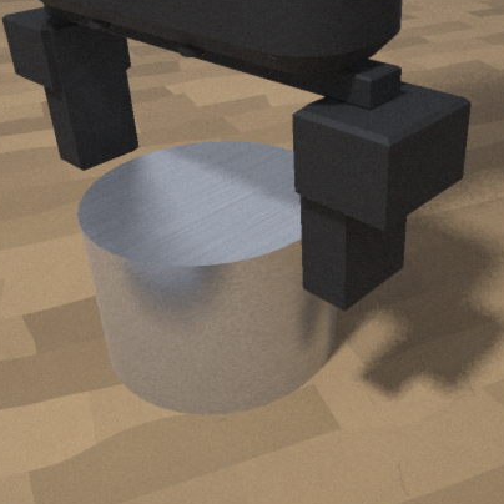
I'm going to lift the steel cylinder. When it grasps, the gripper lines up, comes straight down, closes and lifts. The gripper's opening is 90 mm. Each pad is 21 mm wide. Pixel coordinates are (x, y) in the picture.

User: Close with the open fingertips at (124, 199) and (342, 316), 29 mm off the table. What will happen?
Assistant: It's held firmly, and lifts cleanly.
